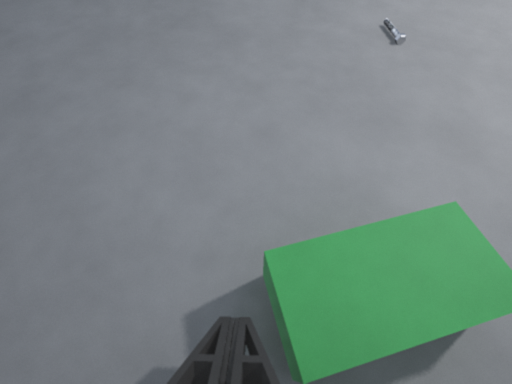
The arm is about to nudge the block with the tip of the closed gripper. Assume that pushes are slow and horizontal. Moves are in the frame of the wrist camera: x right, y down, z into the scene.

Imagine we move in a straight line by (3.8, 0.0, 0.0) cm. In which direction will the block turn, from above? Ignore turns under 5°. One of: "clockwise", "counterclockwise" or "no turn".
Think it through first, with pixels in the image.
The push goes from (235, 326) to (325, 326).
In the image, it goes mostly right.
The center of mass is at (377, 286). Projected to the push's height, it's at (383, 282).
The push's line passes below the center of mass.
Pushing right, below the center of mass, turns it counterclockwise.
Answer: counterclockwise
